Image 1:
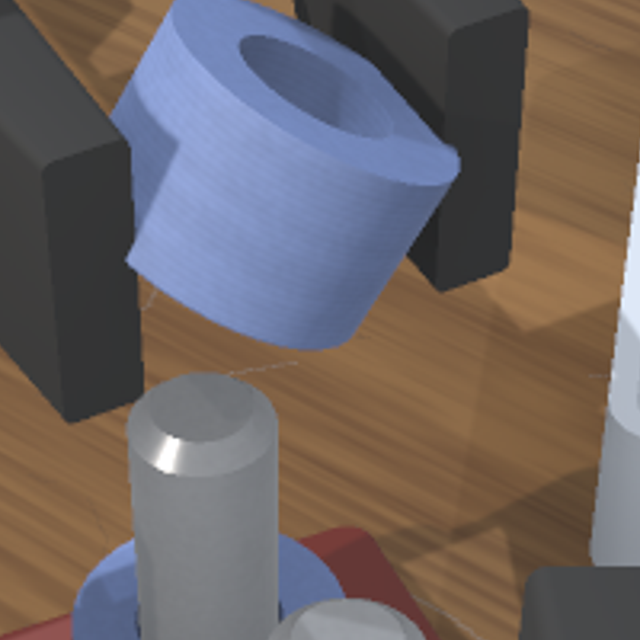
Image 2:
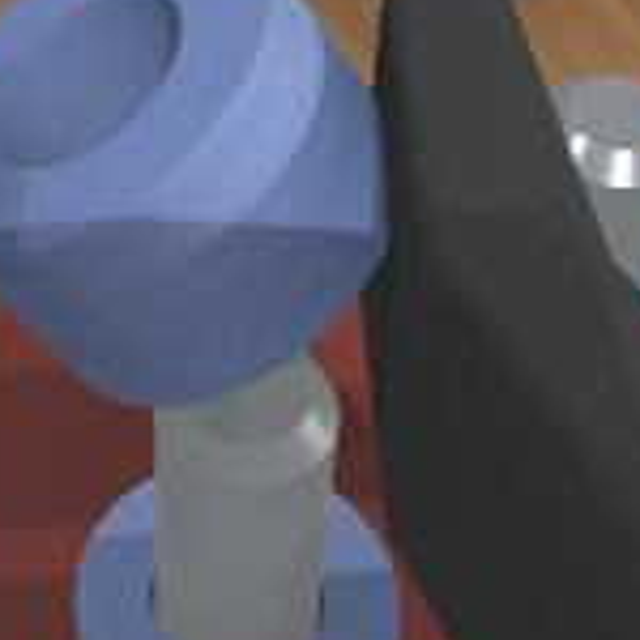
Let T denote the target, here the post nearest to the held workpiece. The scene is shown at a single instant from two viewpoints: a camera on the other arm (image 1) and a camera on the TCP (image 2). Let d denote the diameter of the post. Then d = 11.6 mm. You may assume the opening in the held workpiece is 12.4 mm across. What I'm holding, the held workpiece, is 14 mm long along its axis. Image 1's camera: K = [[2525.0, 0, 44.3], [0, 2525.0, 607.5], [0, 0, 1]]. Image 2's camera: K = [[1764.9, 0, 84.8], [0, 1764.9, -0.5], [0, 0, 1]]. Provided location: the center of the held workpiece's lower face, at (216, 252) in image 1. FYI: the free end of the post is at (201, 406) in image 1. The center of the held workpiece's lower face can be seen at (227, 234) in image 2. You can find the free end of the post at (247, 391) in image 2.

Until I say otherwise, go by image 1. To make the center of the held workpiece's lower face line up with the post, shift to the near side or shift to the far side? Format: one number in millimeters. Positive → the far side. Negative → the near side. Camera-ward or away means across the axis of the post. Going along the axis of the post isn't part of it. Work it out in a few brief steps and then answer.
Image 1: lower end at (216, 252), post at (201, 406)
Image 2: lower end at (227, 234), post at (247, 391)
Let g be the gap along the axis, d the offset away from image 1's camera, and s the offset to the right in image 1
s ≈ 1.5 mm
In image 1 it looks 11.1 mm out along the axis: 0.74 g + 0.68 d = 11.1
In image 2 it looks 8.7 mm out along the axis: 0.6 g - 0.75 d + 0.28 s = 8.7
Solving: g = 14.5 mm, d = 0.6 mm
Answer: -0.6

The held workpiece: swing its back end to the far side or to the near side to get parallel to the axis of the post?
Near side

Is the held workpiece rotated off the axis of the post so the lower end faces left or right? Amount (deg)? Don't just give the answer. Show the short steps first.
Lower end at (216, 252)
10 mm back along its center line: (285, 138)
If it were straight, that would be at (213, 140)
The difference has a component of 72.9 px right
At about 14.35 px/mm, that's 72.9 / 14.35 = 5.1 mm
Its back end leans asin(5.1 / 10) = 31° that way, so its lower end points left
Answer: 31° left
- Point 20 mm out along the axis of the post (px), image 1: (193, 198)
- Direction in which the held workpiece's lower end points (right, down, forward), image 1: [-0.45, 0.73, 0.51]
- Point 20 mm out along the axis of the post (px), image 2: (258, 169)
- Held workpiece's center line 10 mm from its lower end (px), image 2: (130, 126)
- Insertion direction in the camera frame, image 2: [0.03, 0.76, 0.65]
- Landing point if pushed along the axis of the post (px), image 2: (221, 389)
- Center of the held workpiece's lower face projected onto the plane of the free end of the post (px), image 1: (220, 401)

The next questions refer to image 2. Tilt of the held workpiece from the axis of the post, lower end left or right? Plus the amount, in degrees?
33° right

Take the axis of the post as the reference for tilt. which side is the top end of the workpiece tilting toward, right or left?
left
